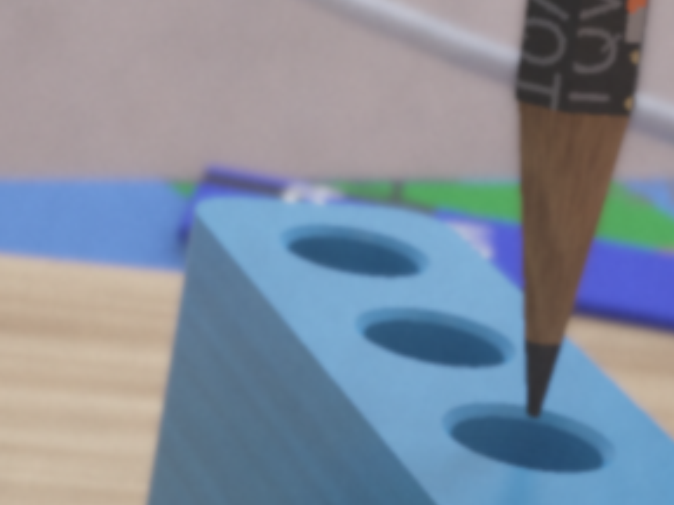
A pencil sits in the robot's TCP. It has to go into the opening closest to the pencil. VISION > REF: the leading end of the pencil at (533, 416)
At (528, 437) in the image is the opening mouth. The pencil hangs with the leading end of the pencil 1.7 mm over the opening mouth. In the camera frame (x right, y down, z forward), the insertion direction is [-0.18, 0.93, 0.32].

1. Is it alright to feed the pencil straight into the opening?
No. Tilt the pencil's upper end 4 deg right and 5 deg toward the camera, pivoting on its leading end. Then slide it straight in.
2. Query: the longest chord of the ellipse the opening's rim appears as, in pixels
156 px
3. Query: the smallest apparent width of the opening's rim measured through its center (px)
54 px
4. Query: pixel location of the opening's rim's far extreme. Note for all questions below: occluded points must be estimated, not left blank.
(534, 411)
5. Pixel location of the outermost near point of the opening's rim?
(523, 464)
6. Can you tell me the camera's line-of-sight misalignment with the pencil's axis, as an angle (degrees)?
75 deg
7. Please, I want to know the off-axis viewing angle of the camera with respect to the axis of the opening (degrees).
70 deg
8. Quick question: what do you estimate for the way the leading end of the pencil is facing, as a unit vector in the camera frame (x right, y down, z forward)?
[-0.12, 0.97, 0.22]
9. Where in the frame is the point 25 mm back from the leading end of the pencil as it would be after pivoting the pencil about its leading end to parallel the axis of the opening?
(603, 81)
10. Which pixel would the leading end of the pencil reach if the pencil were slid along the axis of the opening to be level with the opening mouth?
(528, 438)
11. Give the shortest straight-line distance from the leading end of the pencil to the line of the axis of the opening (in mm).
0 mm
